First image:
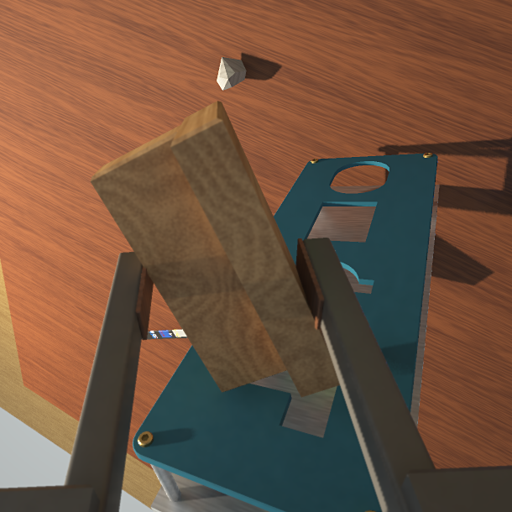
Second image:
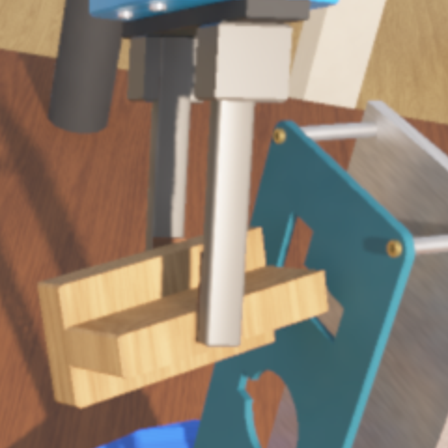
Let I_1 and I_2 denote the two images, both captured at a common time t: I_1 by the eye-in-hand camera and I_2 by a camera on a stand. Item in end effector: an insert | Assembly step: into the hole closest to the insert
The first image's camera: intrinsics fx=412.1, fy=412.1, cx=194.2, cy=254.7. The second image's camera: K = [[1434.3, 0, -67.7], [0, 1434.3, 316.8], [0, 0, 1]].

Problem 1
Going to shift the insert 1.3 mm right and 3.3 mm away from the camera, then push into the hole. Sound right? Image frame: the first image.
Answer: Not yet. Tilt the insert's rear end 13.1° right and 7.0° toward the camera, pivoting on its tip. Twist it 27.0° clockwise, as seen from its rear end. Then make that move, and slide it straight in.
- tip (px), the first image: (274, 362)
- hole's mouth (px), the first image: (280, 373)
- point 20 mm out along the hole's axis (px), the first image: (271, 333)
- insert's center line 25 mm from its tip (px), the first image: (244, 307)
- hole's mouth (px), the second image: (307, 292)
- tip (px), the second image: (283, 285)
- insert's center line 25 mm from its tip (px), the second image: (227, 303)
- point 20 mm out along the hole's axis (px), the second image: (254, 297)
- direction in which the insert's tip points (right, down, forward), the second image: [0.84, -0.24, 0.48]
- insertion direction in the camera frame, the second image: [0.95, -0.10, 0.29]
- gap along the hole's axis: 9.6 mm
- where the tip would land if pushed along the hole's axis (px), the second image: (309, 282)
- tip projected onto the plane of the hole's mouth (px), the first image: (277, 381)
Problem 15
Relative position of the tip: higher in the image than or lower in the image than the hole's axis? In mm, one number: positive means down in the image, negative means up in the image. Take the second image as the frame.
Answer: -3.0
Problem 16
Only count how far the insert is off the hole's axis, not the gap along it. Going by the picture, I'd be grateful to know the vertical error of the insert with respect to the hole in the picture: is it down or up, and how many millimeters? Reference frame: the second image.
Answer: Up, 3.0 mm
